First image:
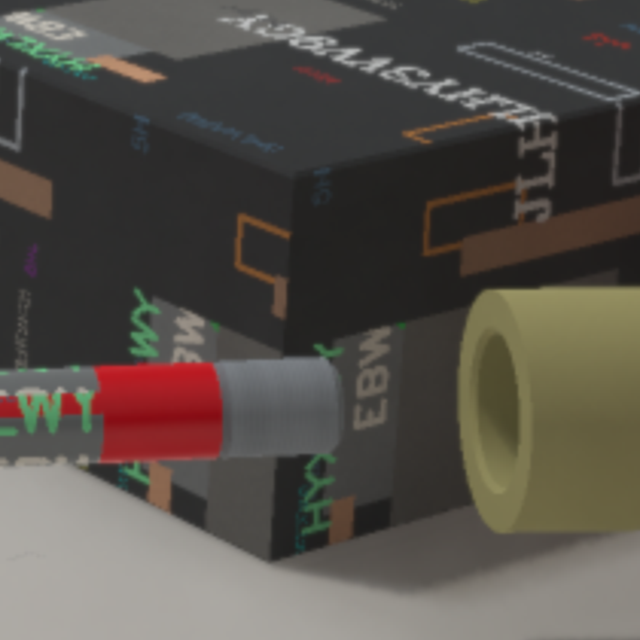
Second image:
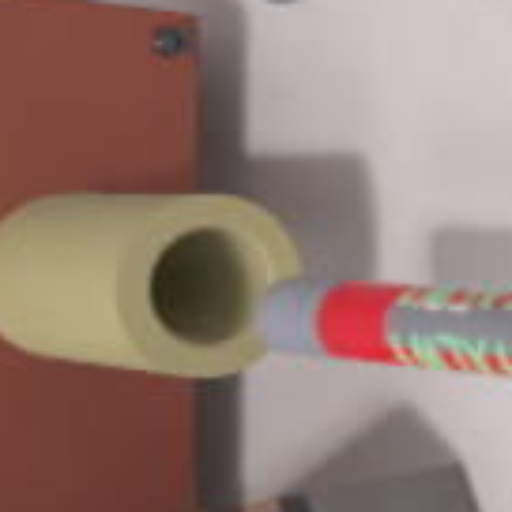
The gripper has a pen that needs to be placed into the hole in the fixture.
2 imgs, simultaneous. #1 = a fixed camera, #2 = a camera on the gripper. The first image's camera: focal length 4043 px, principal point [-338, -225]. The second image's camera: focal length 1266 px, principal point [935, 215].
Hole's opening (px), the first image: [494, 410]
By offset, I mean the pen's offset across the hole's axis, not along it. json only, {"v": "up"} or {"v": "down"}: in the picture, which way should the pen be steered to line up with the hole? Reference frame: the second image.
{"v": "up"}
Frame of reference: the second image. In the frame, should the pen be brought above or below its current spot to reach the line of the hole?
Above
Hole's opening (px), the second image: [214, 286]
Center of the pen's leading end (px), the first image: [334, 404]
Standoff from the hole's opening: 17.5 mm
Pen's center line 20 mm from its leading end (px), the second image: [381, 322]
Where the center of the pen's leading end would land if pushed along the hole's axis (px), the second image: [216, 308]
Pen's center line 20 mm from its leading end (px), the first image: [160, 412]
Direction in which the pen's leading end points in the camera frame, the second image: [-0.87, -0.01, 0.49]
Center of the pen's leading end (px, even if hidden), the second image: [286, 314]
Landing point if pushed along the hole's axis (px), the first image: [485, 403]
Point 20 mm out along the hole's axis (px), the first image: [320, 412]
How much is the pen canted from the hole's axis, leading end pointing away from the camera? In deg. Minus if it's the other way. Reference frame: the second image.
-2
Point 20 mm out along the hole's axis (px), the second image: [294, 292]
